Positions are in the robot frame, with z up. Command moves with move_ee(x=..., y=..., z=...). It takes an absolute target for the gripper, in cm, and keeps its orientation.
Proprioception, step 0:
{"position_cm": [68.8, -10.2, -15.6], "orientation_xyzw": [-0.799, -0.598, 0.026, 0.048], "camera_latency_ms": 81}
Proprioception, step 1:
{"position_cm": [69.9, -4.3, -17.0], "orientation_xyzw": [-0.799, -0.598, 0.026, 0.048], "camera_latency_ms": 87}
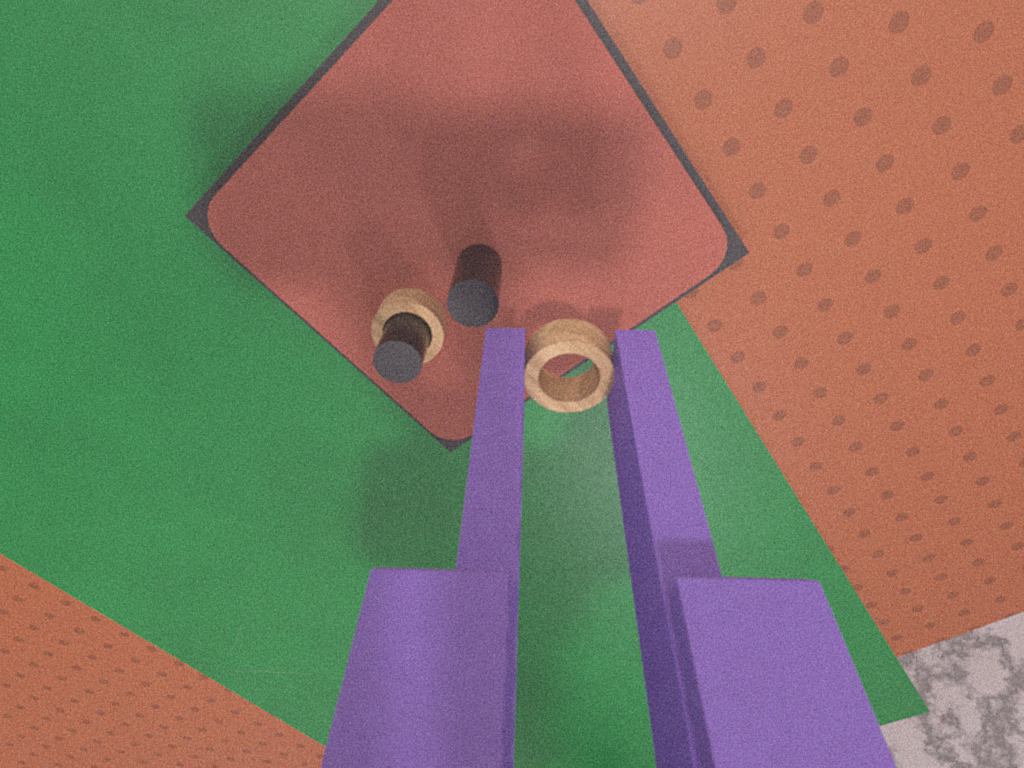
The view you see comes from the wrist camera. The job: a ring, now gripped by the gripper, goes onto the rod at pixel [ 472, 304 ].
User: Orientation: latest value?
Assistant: [-0.799, -0.598, 0.026, 0.048]

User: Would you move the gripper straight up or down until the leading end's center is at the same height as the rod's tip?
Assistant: move_ee(x=69.9, y=-4.3, z=-18.0)
